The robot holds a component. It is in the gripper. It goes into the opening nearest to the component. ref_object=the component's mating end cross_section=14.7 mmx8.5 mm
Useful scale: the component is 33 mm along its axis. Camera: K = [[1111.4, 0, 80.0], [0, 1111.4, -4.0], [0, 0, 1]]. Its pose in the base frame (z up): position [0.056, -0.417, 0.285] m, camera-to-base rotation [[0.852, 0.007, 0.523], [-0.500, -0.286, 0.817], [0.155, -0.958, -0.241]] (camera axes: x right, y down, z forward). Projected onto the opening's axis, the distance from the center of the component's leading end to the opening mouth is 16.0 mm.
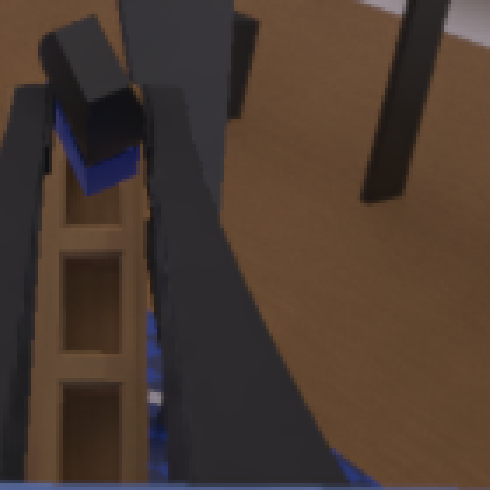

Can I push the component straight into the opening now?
No. Roll the component 25° clockwise, as seen from its tail end. Then guide it straight in.
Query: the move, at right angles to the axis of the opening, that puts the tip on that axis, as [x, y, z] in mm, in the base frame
[0.0, -0.2, -0.2]
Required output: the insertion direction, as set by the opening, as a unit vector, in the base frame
[0.48, 0.58, -0.66]
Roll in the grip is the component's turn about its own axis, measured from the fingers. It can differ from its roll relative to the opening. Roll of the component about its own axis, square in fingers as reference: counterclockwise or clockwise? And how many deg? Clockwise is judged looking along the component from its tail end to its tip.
25° counterclockwise
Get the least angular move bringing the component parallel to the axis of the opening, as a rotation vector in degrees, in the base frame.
[0, 0, 0]
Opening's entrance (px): [93, 180]
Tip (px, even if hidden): [92, 146]
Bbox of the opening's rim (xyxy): [65, 137, 120, 225]
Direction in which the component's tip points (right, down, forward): [0.01, 0.47, 0.88]
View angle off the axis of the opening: 19°
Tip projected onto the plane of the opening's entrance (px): [92, 179]
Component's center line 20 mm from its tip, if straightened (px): [91, 96]
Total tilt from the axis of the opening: 0°
